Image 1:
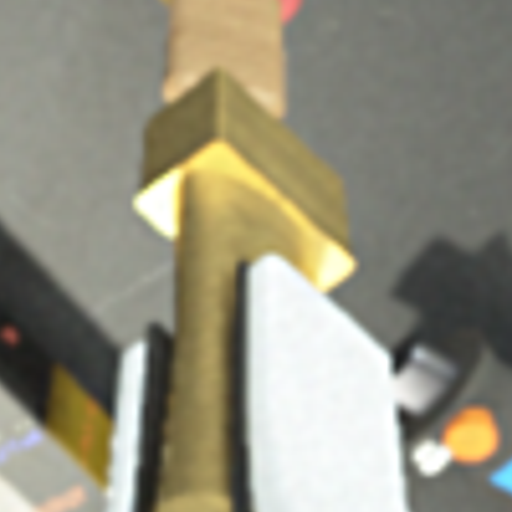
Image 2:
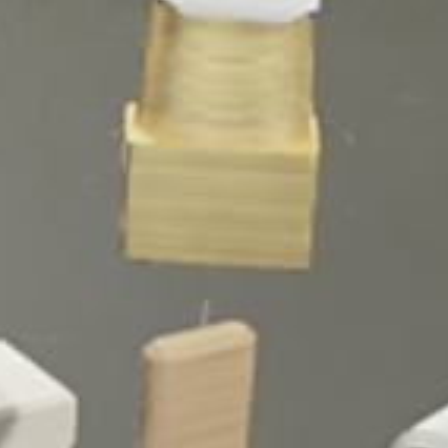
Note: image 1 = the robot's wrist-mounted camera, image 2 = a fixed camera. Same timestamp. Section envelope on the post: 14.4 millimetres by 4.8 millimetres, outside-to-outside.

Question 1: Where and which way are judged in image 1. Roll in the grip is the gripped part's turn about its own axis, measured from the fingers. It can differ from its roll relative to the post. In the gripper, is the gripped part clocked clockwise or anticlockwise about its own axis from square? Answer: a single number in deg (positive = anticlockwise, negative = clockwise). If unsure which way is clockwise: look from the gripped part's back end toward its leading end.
0
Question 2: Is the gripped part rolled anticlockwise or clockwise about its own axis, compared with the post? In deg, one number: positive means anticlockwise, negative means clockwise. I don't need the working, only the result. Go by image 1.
-34
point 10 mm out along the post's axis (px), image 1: (222, 160)
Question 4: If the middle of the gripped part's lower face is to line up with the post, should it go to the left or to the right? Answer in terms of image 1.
left
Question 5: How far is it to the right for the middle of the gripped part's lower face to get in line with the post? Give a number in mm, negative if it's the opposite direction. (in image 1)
-2.4
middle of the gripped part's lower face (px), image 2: (214, 245)
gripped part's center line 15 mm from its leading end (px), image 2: (223, 119)
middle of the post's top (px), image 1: (224, 105)
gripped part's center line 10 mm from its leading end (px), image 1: (246, 210)
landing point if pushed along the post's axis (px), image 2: (207, 324)
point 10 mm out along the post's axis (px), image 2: (207, 254)
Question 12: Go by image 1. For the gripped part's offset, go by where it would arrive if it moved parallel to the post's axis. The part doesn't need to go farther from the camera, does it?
Yes, it does.
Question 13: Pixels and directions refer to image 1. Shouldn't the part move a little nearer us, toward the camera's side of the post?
No
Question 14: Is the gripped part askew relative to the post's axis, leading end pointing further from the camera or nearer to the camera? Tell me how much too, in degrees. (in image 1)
2° further
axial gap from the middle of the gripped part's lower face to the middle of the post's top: 10.0 mm
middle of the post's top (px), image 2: (200, 334)
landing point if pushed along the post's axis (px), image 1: (245, 98)
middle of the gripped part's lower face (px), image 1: (245, 152)
